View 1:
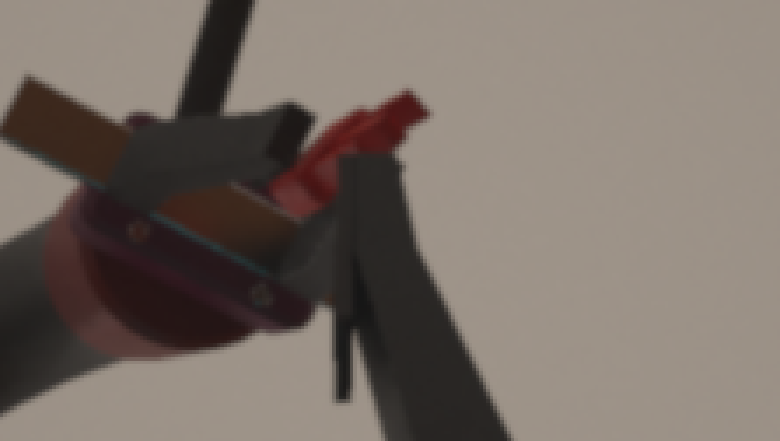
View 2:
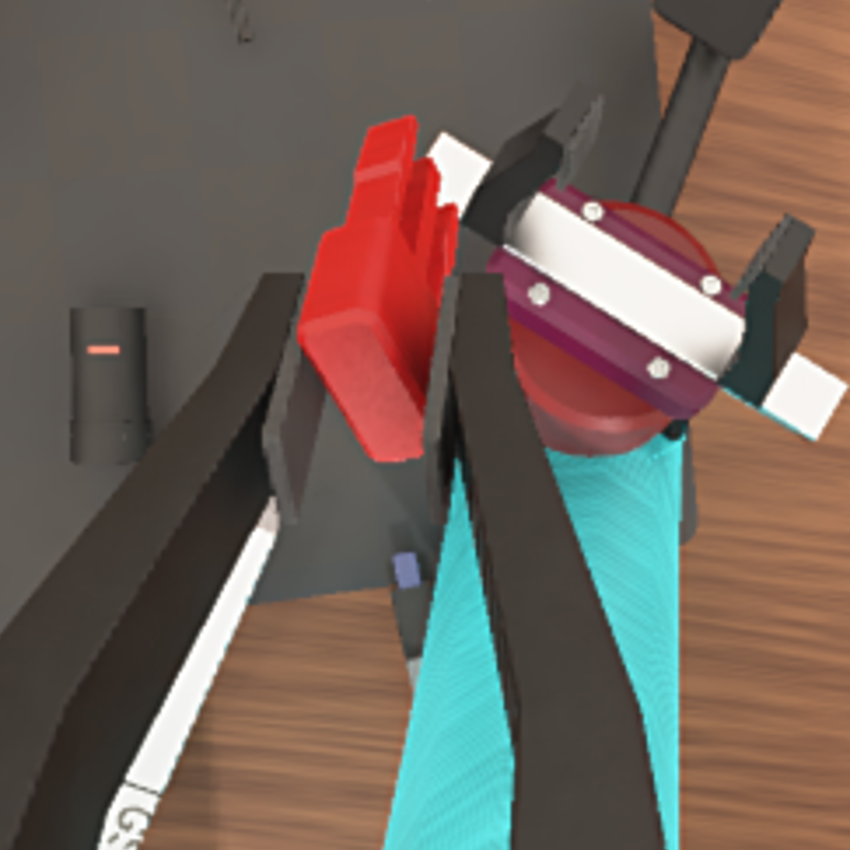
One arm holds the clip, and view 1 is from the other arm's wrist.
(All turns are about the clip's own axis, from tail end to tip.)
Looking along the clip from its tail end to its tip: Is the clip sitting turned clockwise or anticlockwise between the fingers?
anticlockwise
